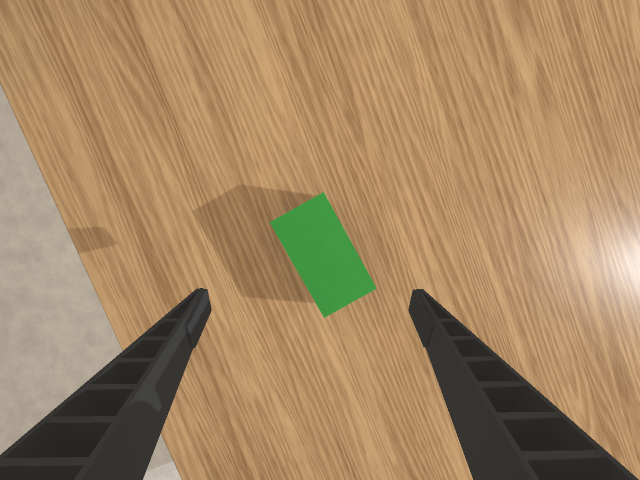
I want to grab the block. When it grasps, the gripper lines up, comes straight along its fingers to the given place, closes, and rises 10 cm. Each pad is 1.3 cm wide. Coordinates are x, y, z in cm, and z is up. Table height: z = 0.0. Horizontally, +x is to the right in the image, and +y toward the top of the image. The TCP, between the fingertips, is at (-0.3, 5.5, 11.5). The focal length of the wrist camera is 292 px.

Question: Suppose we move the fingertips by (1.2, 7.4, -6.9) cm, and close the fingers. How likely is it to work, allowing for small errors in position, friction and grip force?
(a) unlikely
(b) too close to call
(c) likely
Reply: a

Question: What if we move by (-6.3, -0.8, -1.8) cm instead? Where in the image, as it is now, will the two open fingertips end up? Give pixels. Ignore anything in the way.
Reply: (103, 306) and (284, 306)

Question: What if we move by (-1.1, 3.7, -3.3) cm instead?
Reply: (209, 221) and (374, 222)

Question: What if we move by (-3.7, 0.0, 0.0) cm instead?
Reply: (132, 299) and (335, 300)

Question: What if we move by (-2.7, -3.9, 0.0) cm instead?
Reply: (156, 378) and (355, 377)

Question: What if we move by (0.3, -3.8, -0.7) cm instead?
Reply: (221, 368) and (408, 367)

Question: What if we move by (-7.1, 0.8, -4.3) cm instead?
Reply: (117, 267) and (275, 268)

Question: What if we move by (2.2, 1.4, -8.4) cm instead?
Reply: (277, 251) and (402, 252)

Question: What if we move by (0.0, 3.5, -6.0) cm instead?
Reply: (239, 224) and (381, 225)
